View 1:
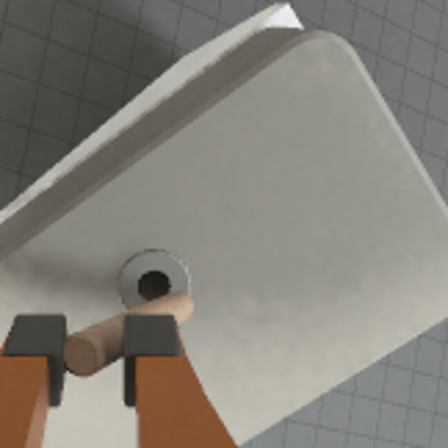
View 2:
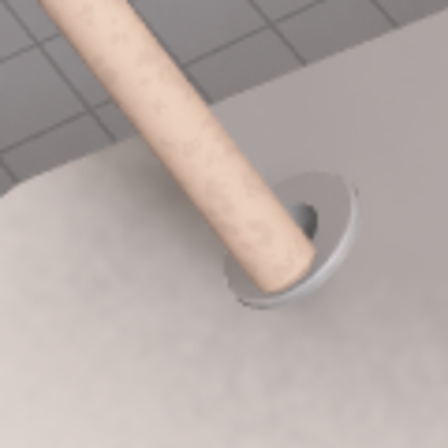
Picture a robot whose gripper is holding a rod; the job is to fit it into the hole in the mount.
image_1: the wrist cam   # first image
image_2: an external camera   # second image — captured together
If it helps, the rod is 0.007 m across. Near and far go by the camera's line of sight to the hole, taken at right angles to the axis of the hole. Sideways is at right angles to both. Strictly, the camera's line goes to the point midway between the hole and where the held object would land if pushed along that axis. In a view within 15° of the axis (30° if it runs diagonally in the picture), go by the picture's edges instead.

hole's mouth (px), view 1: [154, 286]
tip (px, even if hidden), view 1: [178, 306]
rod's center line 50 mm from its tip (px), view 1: [111, 339]
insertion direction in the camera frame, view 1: [0.00, -0.37, 0.93]
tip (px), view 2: [291, 275]
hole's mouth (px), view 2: [287, 234]
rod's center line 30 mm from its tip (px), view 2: [115, 44]
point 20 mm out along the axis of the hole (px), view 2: [175, 120]
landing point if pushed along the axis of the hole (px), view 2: [297, 281]
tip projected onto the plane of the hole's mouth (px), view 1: [178, 304]

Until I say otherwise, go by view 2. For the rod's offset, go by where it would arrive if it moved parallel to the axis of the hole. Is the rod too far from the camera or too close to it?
Too close to the camera, by 7 mm.

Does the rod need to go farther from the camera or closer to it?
Farther from the camera, by 7 mm.

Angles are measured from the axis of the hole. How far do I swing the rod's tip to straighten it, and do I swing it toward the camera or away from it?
20°, away from the camera

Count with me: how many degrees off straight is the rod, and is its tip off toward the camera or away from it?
20 degrees, toward the camera.
